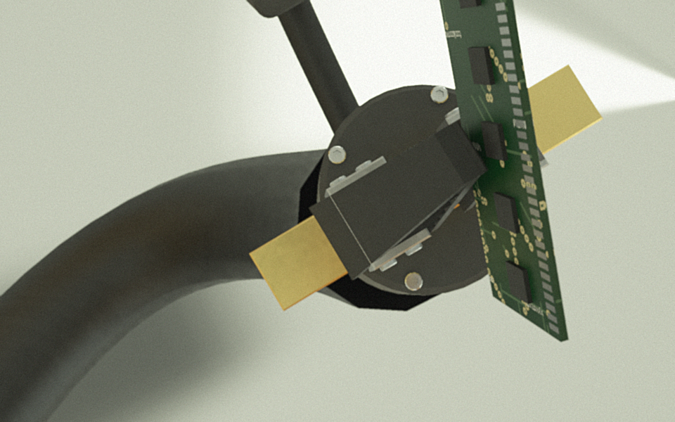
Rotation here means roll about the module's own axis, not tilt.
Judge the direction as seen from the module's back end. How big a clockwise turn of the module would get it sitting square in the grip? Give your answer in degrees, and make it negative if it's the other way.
17

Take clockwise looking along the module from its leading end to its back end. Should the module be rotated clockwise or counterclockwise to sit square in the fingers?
counterclockwise

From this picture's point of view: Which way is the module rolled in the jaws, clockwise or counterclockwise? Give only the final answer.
clockwise

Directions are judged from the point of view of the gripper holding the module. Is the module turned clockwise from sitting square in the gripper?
no
